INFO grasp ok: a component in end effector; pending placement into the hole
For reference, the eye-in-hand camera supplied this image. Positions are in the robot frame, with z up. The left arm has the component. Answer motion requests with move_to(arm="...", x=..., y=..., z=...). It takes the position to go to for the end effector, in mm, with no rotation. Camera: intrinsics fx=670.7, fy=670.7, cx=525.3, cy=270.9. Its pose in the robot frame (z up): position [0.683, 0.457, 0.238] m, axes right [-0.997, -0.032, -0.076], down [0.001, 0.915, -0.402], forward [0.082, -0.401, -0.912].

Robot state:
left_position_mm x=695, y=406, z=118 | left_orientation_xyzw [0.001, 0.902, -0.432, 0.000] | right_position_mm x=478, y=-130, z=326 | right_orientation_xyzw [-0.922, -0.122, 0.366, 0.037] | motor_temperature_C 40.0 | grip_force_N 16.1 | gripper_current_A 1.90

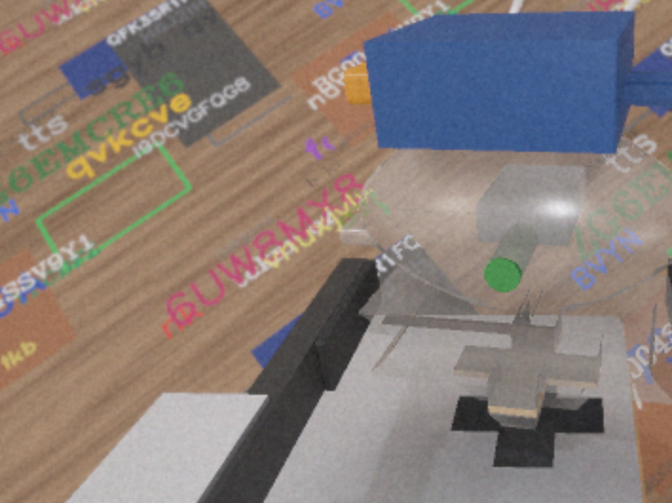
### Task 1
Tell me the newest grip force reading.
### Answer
16.1 N
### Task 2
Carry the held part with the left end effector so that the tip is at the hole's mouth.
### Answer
move_to(arm="left", x=695, y=409, z=115)
